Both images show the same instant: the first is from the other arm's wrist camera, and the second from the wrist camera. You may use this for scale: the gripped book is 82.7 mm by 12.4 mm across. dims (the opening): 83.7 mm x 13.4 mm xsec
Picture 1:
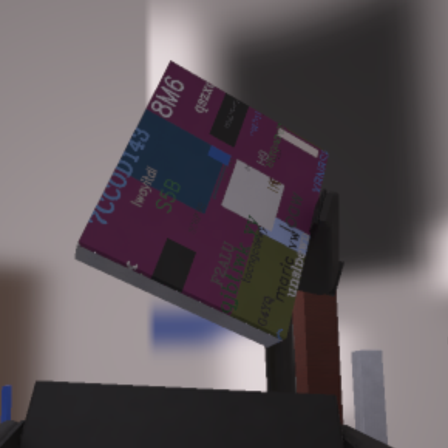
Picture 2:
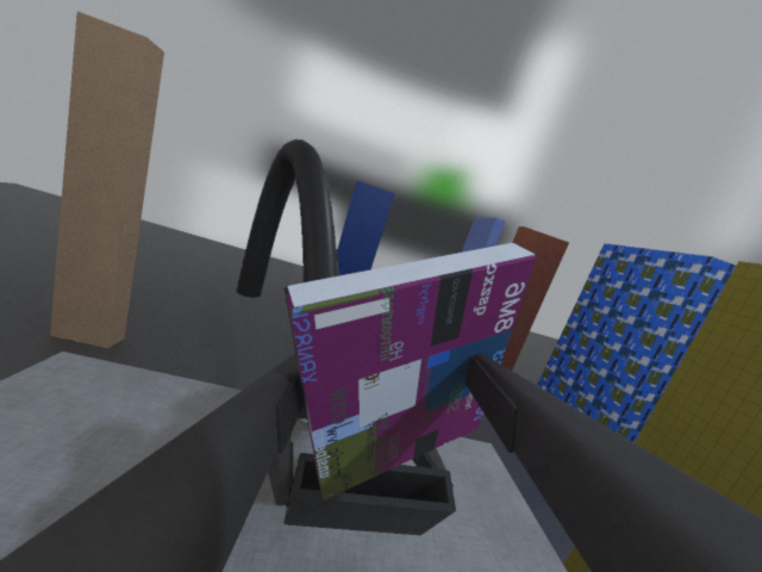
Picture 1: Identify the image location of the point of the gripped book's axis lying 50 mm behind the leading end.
(217, 200)

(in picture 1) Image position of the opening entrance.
(181, 400)

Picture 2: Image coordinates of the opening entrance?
(377, 482)

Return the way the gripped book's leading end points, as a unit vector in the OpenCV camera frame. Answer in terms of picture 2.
[-0.02, 0.85, 0.53]

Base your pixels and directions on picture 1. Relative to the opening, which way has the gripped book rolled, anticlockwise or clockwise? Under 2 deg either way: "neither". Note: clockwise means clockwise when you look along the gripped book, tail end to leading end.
anticlockwise

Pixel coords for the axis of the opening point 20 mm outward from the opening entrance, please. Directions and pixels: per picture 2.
(388, 468)

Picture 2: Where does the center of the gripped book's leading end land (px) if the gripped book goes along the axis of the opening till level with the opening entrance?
(381, 477)

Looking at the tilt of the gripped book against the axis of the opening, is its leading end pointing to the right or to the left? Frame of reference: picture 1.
left

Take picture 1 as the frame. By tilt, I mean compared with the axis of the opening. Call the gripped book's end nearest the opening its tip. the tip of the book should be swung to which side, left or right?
right

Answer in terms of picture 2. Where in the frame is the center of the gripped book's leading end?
(403, 449)

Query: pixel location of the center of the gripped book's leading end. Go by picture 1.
(181, 301)

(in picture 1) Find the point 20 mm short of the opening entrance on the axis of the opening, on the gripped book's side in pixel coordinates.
(185, 346)

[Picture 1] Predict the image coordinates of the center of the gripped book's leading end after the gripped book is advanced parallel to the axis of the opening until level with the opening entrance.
(174, 397)

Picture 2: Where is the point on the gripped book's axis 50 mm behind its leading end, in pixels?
(411, 381)

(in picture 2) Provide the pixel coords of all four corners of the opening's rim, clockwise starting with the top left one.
(305, 460), (444, 476), (448, 503), (300, 488)

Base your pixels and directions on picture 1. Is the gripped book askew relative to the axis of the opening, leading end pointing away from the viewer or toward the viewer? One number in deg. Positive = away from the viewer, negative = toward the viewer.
7.5

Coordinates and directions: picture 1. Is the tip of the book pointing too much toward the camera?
No

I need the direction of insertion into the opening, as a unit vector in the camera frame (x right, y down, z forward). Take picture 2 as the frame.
[-0.27, 0.75, 0.60]

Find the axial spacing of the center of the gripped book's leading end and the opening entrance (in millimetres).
37.9 mm

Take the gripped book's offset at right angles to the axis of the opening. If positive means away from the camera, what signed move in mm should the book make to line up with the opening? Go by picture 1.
+2.2 mm

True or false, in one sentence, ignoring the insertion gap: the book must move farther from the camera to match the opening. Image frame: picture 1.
True, it must move farther from the camera.

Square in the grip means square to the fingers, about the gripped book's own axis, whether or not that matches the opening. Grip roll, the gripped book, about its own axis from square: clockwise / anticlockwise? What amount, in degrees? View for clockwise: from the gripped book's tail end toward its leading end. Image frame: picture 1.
anticlockwise, 23.2 deg

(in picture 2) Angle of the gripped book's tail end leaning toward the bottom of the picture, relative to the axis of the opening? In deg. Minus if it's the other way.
-6.5

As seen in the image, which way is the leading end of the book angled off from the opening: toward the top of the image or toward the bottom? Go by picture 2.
bottom

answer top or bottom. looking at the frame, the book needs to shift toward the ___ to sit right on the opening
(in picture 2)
bottom

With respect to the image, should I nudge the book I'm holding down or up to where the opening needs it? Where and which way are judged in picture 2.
down
